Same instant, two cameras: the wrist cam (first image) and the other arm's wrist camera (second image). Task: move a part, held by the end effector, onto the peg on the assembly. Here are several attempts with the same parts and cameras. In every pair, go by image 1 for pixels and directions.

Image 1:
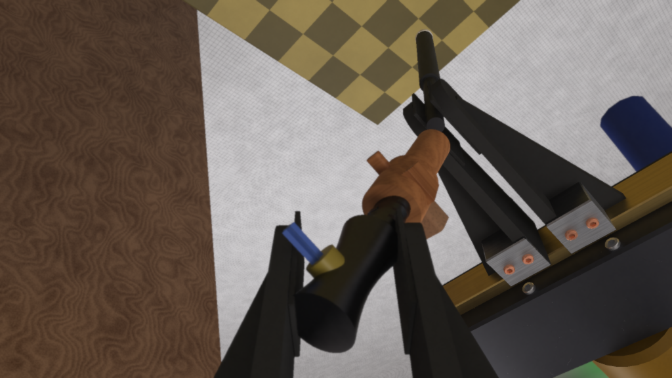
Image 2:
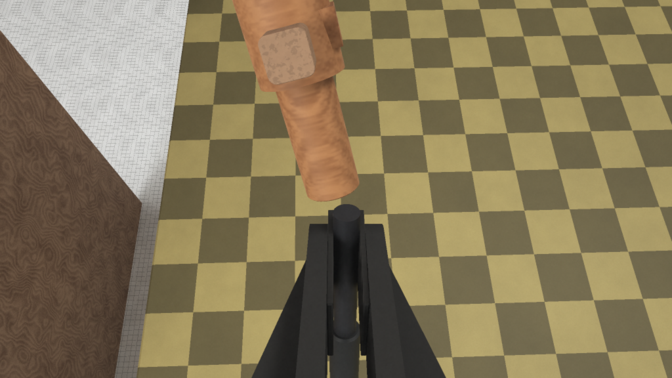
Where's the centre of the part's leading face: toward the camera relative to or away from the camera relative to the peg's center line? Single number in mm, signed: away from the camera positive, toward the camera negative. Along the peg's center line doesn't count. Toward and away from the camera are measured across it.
+2.8
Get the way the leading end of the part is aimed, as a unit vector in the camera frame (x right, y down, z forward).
[0.42, -0.50, 0.76]

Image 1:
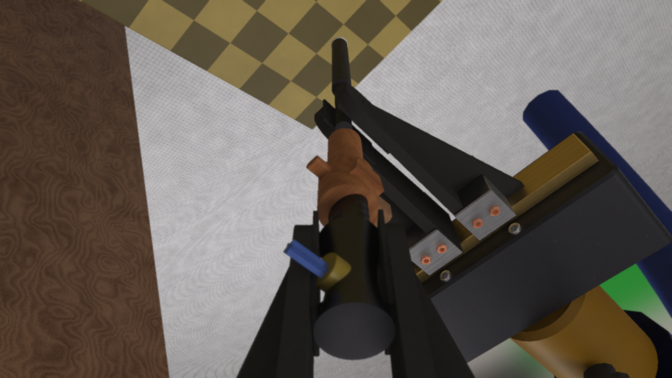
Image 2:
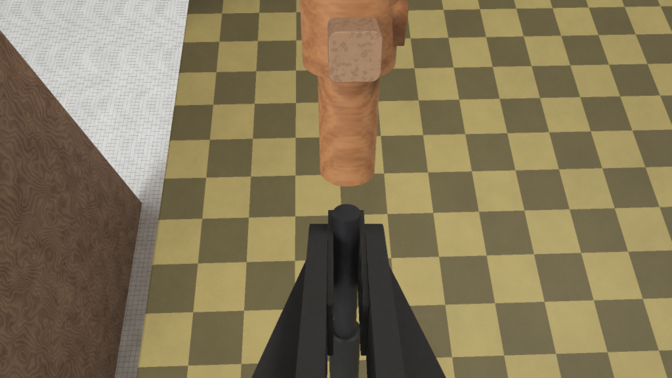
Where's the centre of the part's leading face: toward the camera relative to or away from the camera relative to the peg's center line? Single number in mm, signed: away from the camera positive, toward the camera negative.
0.0
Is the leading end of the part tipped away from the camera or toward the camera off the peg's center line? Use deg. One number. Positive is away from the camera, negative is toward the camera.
0.0
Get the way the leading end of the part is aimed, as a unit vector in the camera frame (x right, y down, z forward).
[-0.01, -0.52, 0.85]

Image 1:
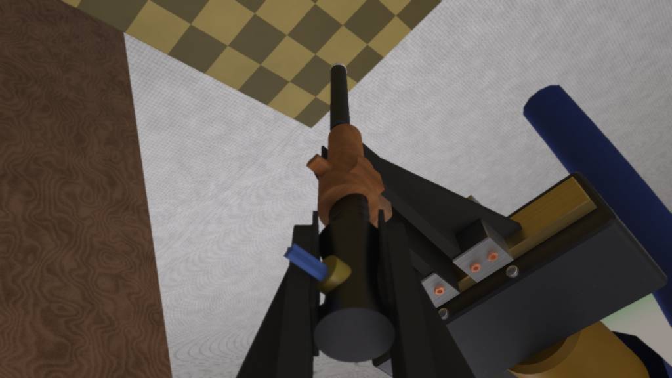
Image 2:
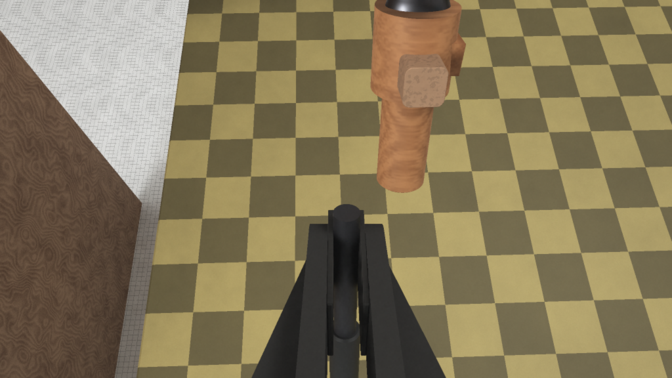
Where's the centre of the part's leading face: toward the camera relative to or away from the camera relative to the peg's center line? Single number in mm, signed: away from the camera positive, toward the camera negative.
-16.8
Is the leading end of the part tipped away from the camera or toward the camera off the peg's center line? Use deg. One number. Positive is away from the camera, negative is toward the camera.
+0.6
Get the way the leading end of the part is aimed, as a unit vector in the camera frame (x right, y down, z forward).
[-0.01, -0.55, 0.84]
